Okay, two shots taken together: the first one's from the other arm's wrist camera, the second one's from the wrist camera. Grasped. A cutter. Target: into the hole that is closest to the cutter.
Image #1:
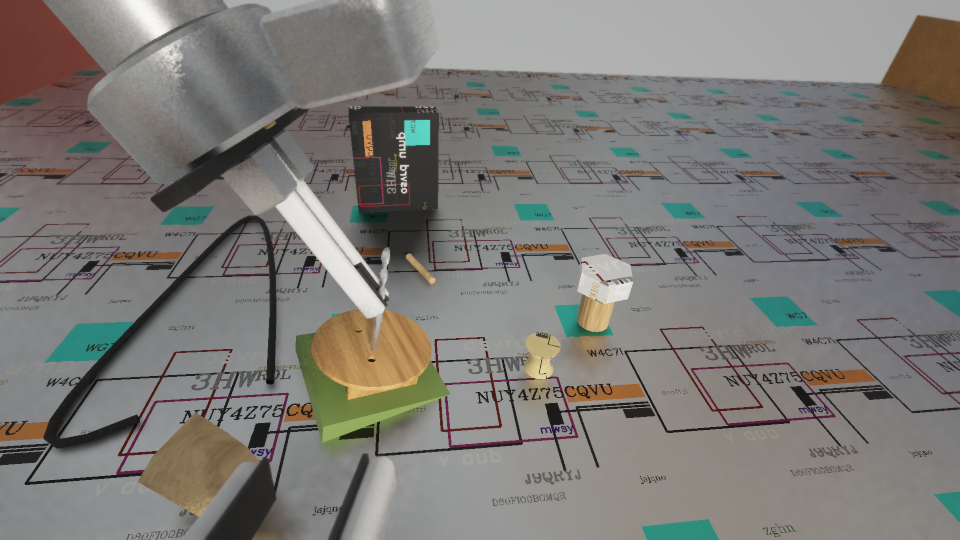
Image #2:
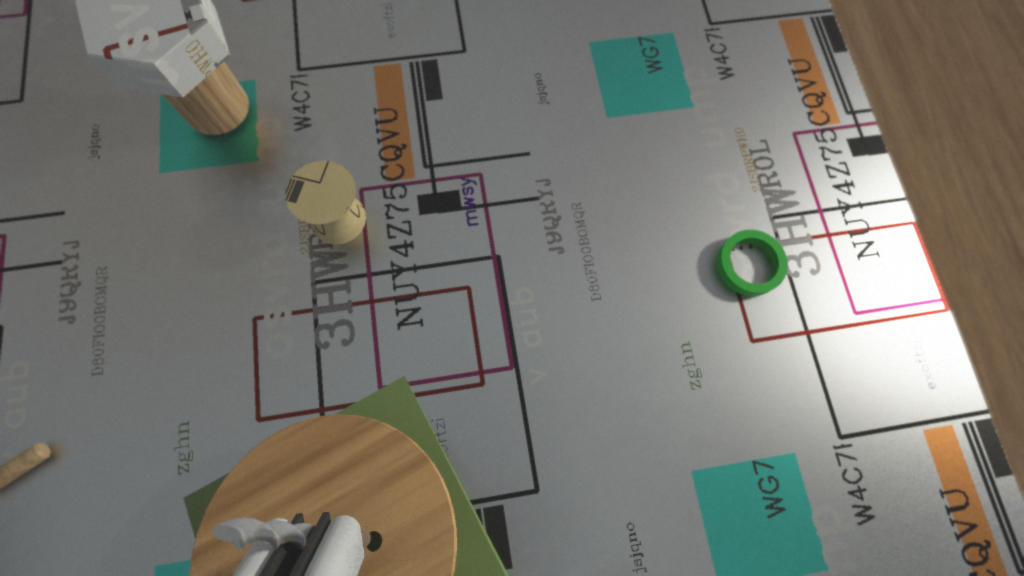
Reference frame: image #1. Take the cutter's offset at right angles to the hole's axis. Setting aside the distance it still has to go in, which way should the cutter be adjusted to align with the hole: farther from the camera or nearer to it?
Nearer
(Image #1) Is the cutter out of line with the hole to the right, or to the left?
right
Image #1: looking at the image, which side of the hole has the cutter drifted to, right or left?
right
